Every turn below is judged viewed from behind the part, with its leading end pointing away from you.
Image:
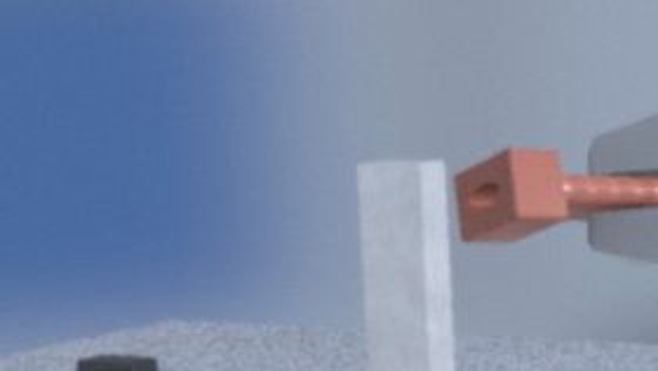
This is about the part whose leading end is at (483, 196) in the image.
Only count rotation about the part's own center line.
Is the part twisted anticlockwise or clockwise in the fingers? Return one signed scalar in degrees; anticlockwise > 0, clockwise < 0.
-6
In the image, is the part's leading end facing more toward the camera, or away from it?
Toward
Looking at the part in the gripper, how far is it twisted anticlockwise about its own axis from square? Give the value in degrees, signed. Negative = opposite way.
-6
